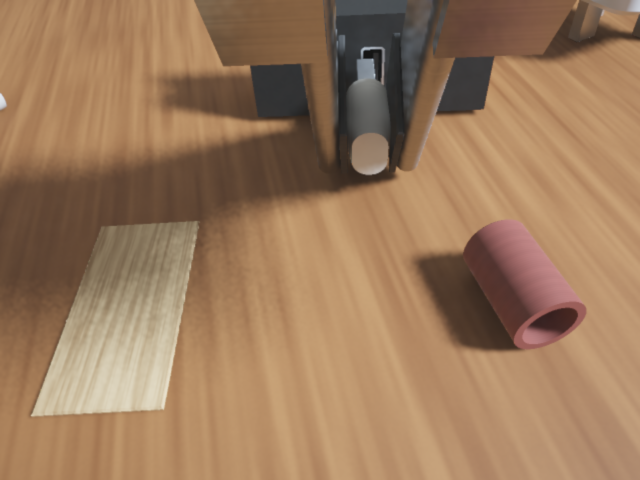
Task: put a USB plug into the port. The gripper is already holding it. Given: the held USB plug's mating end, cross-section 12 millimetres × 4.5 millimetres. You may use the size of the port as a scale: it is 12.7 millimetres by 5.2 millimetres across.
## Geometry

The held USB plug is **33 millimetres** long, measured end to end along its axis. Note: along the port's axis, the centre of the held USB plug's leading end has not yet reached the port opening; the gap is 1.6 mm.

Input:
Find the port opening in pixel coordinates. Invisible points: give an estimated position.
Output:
(372, 71)

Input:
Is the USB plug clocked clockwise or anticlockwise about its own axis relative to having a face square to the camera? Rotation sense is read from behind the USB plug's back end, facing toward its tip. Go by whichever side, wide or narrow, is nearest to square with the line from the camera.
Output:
clockwise

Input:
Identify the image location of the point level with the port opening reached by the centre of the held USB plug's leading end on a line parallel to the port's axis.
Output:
(364, 76)

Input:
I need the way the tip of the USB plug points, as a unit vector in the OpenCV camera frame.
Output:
[0.02, -0.72, 0.69]

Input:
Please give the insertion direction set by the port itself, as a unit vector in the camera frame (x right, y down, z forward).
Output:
[0.02, -0.72, 0.69]

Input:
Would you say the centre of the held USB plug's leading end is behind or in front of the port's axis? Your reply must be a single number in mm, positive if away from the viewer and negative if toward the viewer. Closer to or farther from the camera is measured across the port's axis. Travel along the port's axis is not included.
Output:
1.2

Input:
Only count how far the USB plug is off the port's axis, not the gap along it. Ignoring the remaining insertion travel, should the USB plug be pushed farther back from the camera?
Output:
No.

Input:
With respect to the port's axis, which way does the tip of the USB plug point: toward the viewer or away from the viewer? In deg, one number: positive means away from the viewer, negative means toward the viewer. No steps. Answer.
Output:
0

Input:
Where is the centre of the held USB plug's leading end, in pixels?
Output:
(364, 79)

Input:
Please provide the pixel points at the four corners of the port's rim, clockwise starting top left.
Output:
(362, 49), (382, 48), (381, 92), (362, 92)

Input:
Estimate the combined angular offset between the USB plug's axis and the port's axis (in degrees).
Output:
0
